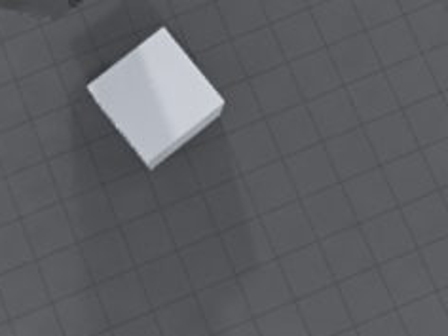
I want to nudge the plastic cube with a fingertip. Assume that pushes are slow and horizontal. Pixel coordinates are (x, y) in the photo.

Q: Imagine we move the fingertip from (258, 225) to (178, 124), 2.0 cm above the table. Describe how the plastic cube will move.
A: It slides along with almost no turn.
